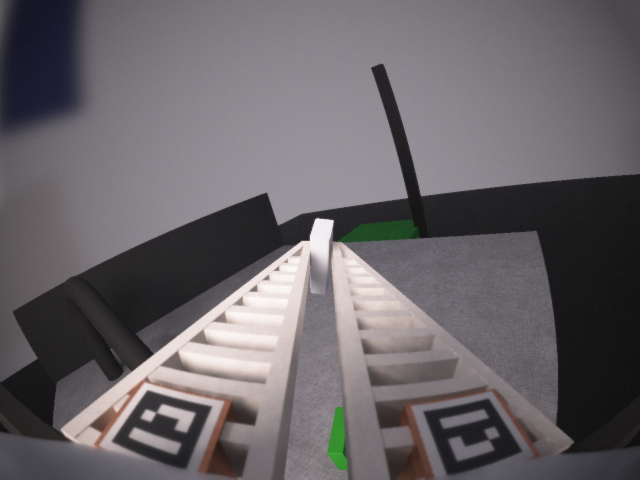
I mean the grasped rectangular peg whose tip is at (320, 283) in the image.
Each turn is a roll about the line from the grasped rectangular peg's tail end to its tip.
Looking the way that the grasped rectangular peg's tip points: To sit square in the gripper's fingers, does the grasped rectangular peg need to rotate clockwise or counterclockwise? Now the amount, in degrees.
7.7° counterclockwise
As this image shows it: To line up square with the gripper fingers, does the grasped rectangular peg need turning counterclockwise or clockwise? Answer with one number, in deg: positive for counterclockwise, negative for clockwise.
7.7
